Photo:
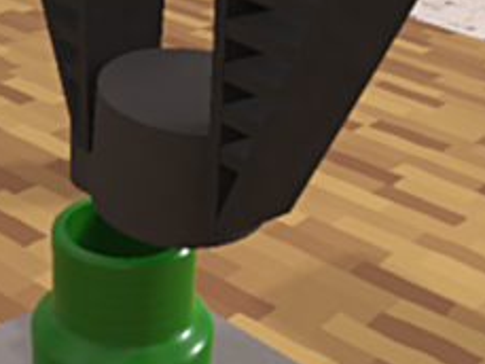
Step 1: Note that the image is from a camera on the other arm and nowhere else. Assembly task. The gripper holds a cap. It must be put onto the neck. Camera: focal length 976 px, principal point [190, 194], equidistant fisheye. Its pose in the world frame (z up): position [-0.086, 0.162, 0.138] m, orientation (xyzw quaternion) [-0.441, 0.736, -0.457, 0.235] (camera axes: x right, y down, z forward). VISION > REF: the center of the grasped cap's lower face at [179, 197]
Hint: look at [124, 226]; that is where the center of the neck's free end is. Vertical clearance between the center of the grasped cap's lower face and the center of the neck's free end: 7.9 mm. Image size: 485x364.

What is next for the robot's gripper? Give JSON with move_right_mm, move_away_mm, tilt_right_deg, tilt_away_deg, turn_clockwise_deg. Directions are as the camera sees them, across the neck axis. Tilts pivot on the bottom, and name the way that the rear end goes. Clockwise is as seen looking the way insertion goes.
{"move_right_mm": -8.8, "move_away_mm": 3.2, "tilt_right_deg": -3, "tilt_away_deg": 5, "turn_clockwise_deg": 0}
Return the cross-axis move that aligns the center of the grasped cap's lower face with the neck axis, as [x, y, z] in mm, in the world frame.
[7.1, 6.1, 0.0]
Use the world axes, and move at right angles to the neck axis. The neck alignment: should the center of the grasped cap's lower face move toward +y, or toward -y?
+y
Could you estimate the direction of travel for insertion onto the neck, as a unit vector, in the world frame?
[0.00, 0.00, -1.00]
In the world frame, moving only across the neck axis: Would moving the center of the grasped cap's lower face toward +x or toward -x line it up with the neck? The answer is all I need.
+x
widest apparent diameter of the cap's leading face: 179 px
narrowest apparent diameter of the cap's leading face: 97 px
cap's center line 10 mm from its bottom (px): [186, 144]
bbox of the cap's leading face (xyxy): [89, 151, 267, 250]
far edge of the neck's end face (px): [127, 193]
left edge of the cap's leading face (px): [90, 189]
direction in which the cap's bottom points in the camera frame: [-0.11, 0.83, 0.54]
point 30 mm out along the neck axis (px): [130, 59]
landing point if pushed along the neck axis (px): [176, 238]
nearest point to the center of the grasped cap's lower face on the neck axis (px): [126, 185]
